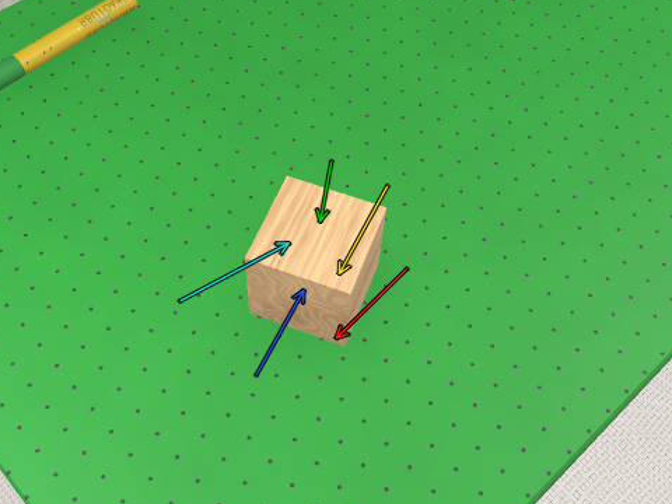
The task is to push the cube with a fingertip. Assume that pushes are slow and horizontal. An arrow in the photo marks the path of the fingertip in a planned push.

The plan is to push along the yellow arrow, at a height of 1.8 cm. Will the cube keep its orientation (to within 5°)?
No.
